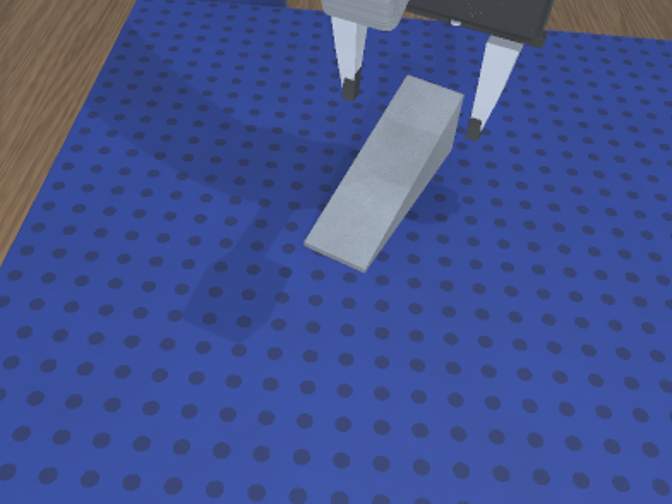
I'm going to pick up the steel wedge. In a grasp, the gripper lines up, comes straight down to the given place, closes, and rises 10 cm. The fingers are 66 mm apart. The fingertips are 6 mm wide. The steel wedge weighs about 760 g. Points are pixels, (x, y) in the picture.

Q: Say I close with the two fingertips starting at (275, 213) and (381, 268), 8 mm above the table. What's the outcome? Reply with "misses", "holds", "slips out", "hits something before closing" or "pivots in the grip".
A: misses
